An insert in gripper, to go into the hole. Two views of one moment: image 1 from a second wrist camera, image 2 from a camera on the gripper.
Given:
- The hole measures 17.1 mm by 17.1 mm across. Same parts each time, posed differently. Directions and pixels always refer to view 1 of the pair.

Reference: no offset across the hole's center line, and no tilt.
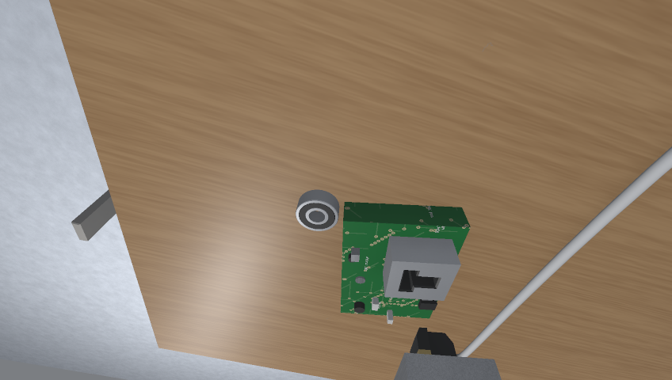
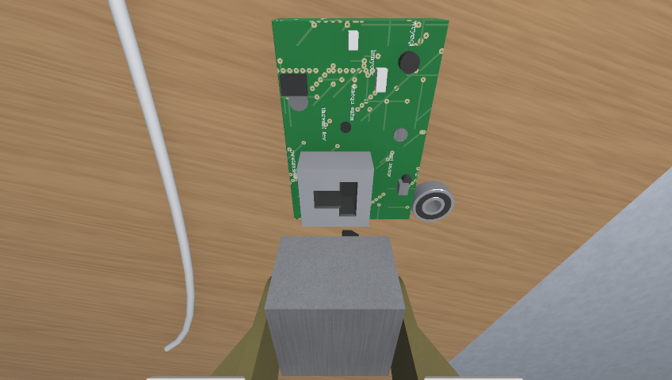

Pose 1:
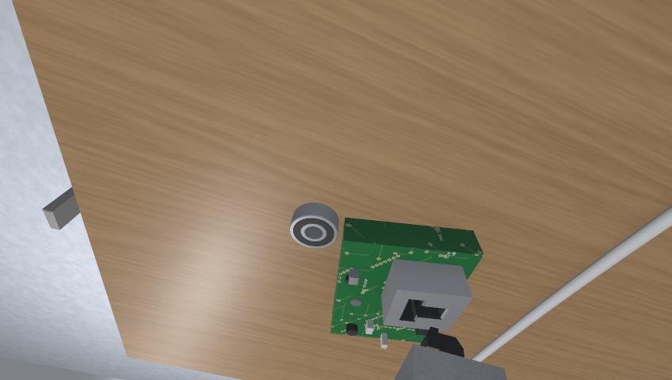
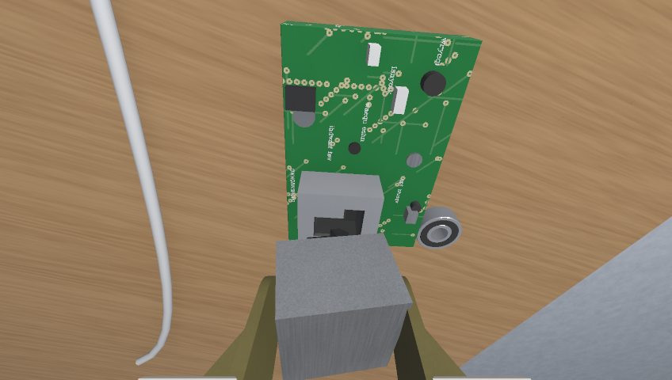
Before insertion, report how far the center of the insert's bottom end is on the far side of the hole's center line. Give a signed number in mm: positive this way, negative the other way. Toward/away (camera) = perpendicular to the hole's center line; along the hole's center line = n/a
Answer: 3.6

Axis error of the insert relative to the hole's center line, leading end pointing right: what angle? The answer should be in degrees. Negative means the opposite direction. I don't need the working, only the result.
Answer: 8.5

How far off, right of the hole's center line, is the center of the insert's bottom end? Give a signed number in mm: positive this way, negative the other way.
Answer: 4.4

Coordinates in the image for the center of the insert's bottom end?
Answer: x=440, y=336

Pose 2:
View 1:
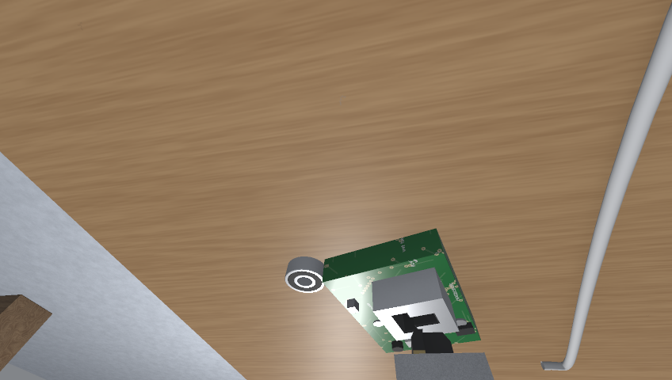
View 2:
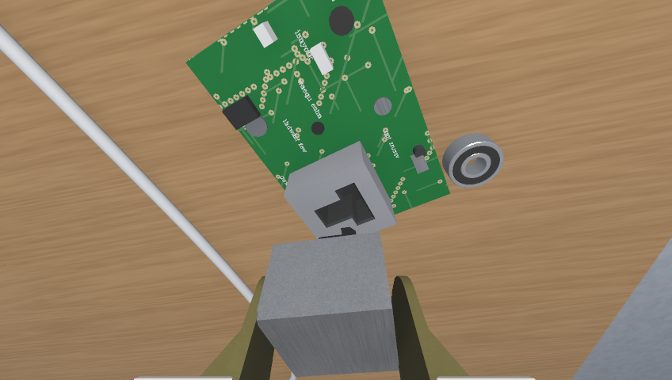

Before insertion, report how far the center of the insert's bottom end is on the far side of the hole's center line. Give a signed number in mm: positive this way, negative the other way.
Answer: -5.4

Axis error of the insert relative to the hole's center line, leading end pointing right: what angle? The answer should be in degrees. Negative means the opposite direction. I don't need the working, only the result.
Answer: -1.0

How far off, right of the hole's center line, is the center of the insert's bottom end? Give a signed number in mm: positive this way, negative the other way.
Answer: 3.7

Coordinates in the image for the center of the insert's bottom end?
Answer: x=428, y=335
